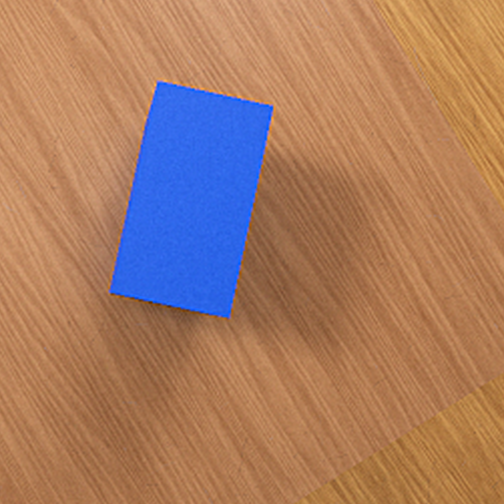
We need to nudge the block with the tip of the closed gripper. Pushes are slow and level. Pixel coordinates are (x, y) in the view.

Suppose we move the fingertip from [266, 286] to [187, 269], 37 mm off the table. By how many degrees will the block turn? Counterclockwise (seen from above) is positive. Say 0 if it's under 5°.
-28
